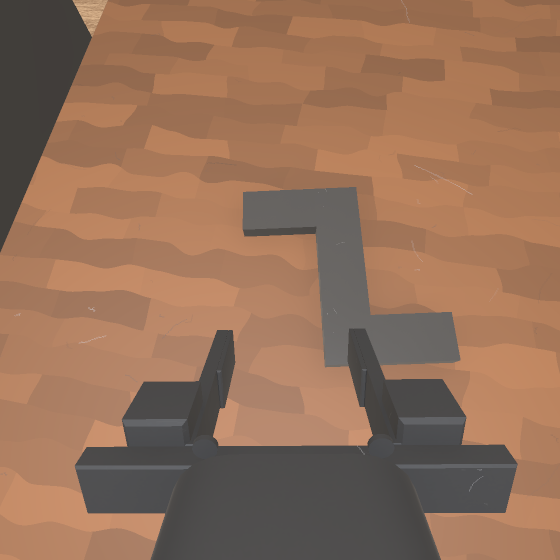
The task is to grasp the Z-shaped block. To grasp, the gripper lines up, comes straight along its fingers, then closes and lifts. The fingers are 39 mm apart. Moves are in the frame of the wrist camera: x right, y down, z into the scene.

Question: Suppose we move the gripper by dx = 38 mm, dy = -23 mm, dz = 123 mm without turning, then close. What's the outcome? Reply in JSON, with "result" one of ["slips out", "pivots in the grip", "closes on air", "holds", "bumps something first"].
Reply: {"result": "holds"}

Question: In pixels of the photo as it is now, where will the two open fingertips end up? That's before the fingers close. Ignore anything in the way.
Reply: [313, 280] and [372, 279]

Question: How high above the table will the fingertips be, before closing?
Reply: 5 mm

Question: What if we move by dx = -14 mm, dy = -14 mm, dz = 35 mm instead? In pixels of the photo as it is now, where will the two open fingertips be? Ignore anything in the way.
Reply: [211, 299] and [301, 298]

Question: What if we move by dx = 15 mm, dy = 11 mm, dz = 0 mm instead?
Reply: [277, 377] and [391, 376]

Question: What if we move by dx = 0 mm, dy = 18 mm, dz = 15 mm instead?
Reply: [238, 386] and [341, 385]

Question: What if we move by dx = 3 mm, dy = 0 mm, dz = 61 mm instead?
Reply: [254, 325] and [332, 324]

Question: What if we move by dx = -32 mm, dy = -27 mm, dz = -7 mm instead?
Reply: [134, 267] and [253, 265]

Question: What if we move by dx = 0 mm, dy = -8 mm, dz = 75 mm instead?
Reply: [250, 308] and [323, 306]

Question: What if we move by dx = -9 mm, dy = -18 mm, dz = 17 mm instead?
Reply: [217, 292] and [317, 290]
